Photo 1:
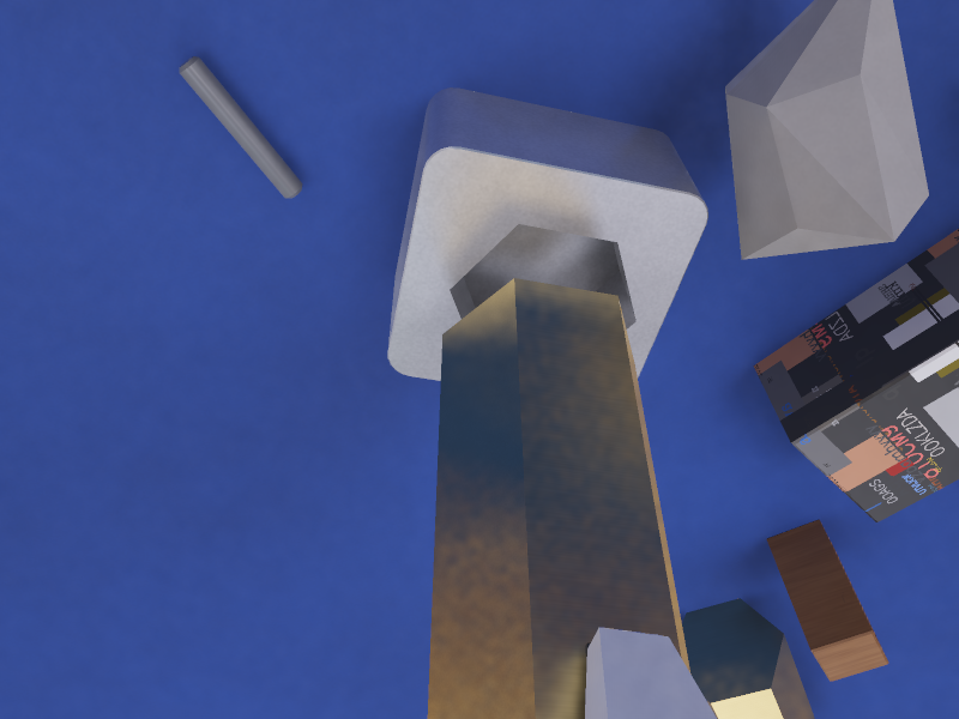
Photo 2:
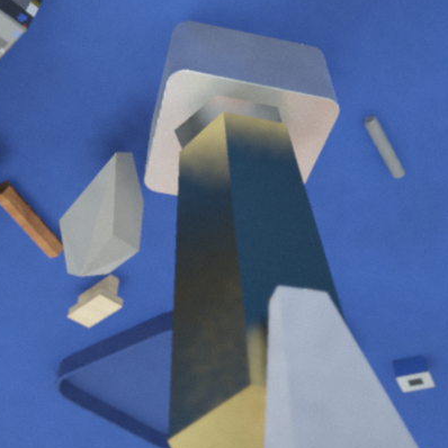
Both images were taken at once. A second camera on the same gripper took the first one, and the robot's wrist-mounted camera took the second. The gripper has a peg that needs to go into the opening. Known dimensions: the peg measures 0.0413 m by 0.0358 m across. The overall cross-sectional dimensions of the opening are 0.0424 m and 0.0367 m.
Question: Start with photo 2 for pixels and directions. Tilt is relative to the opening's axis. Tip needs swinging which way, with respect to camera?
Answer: Toward the camera.
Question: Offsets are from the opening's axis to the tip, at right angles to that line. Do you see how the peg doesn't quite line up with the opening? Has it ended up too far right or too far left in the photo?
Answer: It's ended up too far right.
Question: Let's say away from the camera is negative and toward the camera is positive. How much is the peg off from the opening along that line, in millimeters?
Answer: +2 mm
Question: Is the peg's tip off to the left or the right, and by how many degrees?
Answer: The left, 2.4°
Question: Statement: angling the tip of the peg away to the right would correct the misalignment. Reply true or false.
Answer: true
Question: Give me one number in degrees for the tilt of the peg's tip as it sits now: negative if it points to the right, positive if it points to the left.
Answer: +2.4°
